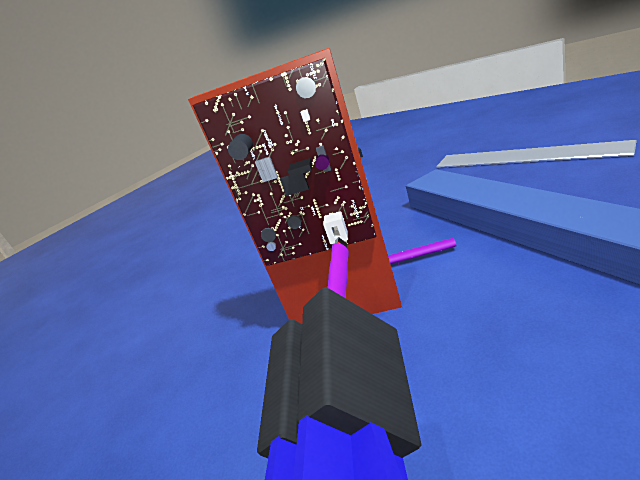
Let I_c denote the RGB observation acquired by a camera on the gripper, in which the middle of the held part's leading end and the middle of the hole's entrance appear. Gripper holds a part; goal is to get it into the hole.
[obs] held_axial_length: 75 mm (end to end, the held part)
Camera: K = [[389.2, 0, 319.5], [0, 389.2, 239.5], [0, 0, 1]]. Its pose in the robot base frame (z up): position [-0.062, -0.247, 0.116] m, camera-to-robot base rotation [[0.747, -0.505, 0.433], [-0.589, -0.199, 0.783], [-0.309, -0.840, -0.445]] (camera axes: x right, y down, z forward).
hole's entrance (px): (335, 231)
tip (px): (341, 241)
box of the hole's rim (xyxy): [331, 226, 340, 237]
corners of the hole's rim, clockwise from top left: (331, 227), (336, 226), (340, 236), (334, 237)
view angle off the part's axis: 29.9°
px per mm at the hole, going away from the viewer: 2.4
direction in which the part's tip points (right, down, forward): [0.09, -0.49, 0.87]
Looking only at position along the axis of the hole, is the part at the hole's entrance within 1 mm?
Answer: no
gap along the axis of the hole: 6 mm
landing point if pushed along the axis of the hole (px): (340, 233)
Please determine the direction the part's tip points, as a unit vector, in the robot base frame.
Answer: [0.69, 0.72, 0.00]
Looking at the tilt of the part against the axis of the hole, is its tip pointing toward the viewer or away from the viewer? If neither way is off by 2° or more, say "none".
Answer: none
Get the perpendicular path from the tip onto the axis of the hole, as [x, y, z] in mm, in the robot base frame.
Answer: [-1.3, 1.1, 1.2]
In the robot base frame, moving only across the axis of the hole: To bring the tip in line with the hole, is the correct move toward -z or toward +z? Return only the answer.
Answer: +z
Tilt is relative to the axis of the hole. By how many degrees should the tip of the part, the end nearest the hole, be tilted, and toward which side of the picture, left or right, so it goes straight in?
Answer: 3.3° to the left
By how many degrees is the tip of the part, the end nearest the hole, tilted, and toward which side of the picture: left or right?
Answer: 3.3° to the right
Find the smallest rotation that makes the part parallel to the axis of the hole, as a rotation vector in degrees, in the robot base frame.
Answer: [0, 0, 3]
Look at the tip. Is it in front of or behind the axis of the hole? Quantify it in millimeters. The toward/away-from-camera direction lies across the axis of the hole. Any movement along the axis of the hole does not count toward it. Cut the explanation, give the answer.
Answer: behind, 1 mm
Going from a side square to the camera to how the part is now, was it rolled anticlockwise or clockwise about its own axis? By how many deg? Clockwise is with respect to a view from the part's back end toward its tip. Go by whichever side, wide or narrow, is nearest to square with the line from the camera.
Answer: clockwise, 35.4°
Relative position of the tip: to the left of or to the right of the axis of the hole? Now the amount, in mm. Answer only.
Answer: right, 2 mm
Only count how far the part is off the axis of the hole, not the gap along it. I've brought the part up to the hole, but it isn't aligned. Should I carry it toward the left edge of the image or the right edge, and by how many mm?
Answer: The left edge, 2 mm
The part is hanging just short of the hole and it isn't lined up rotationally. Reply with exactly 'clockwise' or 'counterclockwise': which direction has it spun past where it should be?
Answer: counterclockwise
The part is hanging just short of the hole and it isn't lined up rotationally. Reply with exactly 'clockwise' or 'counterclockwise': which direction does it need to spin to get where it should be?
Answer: clockwise
